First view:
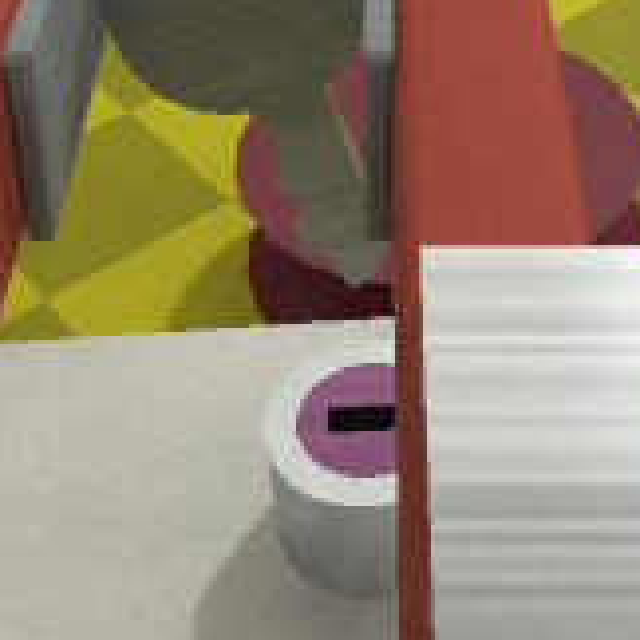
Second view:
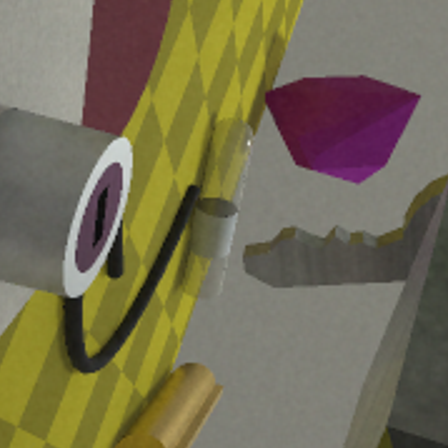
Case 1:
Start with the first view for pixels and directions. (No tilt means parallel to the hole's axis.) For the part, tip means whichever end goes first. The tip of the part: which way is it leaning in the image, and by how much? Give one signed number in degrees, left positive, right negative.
-15°
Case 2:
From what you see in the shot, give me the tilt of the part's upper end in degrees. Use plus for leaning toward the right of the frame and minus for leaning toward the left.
-15°
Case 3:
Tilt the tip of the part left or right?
Left
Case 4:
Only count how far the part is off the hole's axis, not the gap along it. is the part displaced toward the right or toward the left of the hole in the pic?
toward the right
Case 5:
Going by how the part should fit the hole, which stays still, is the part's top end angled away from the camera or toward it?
The top end is angled 9 degrees away from the camera.
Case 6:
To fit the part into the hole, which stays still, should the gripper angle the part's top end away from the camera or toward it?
Angle the top end 9 degrees toward the camera.
